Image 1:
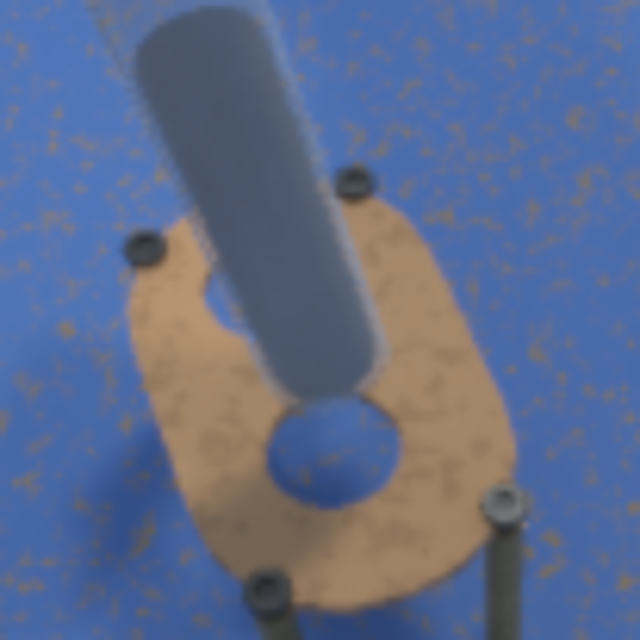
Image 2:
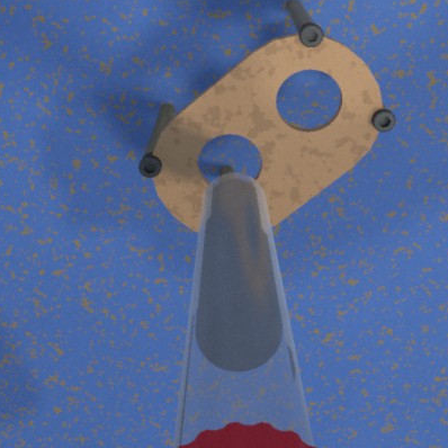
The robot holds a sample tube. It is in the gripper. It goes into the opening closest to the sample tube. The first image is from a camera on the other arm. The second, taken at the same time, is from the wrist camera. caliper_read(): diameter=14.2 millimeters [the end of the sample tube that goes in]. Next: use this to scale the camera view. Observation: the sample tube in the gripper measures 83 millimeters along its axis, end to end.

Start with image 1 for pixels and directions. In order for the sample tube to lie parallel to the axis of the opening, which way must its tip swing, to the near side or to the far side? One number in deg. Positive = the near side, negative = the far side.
-5
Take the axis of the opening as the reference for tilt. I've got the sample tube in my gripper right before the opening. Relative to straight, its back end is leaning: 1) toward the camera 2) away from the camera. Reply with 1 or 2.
2
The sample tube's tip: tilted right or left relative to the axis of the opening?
Right
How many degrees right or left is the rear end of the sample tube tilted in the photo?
8° left.
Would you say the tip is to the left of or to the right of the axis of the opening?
Right
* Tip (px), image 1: (327, 364)
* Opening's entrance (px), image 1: (333, 447)
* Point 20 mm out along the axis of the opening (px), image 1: (317, 356)
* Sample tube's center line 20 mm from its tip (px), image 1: (279, 247)
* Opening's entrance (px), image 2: (229, 164)
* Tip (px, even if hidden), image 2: (234, 202)
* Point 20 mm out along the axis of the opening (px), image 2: (229, 207)
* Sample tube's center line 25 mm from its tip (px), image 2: (236, 256)
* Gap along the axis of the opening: 17.1 mm
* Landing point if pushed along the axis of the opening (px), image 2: (233, 165)
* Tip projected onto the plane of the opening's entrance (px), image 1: (340, 442)
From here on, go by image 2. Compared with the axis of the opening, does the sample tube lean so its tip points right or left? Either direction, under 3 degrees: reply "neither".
neither
